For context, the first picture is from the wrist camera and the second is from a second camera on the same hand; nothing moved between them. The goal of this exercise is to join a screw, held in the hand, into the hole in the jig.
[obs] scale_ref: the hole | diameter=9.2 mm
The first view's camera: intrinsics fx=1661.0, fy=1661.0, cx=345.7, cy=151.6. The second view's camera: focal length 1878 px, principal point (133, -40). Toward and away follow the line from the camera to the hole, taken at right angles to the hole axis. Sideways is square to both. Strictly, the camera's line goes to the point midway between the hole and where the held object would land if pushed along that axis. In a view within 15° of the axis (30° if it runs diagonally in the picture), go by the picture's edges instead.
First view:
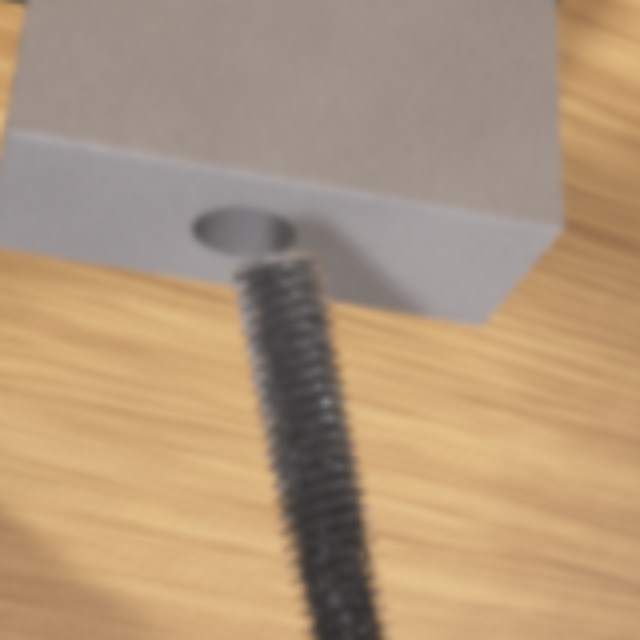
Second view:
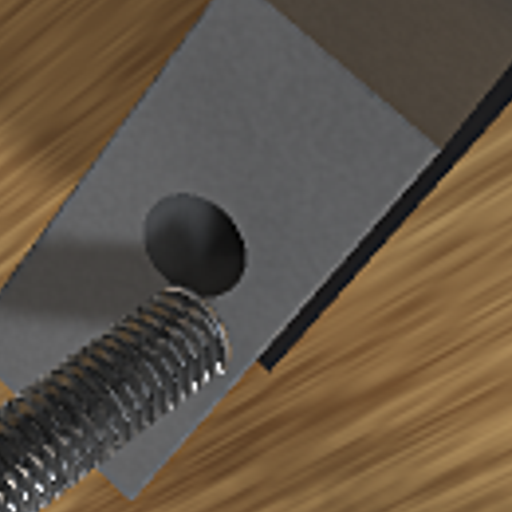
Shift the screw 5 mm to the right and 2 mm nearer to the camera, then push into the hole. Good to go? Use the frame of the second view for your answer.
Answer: No. That move goes the wrong way. Swing the screw's tail end 9° to the right and 18° nearer to the camera, pivoting on its tip. Shift the screw 5 mm to the left and 2 mm nearer to the camera. Then push it straight in.
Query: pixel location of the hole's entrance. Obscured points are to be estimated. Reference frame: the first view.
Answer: (244, 232)
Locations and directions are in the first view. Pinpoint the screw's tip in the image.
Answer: (275, 264)
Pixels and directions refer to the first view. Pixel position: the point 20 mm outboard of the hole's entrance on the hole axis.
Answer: (226, 448)
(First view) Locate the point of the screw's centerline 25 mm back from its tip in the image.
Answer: (333, 565)
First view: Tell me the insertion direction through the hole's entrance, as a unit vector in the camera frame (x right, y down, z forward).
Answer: [0.04, -0.85, 0.53]
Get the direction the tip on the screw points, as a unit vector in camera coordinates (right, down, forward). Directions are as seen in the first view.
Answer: [-0.20, -0.94, 0.29]
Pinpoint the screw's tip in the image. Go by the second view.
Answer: (196, 327)
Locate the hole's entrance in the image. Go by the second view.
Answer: (193, 245)
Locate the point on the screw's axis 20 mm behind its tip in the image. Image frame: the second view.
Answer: (5, 468)
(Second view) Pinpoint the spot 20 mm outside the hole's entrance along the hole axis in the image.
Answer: (72, 370)
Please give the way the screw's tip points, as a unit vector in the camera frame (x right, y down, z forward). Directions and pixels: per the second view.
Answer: [0.71, -0.39, 0.59]
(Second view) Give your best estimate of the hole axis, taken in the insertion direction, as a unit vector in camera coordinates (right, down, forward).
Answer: [0.46, -0.32, 0.83]
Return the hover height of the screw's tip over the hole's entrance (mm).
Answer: 5 mm
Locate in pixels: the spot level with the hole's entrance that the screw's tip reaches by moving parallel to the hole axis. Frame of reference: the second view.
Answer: (223, 297)
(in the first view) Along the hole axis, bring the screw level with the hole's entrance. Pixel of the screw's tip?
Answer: (278, 213)
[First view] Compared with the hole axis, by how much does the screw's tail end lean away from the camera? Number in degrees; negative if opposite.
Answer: 14
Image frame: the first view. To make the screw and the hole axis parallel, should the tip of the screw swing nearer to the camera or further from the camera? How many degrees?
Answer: further, 14°
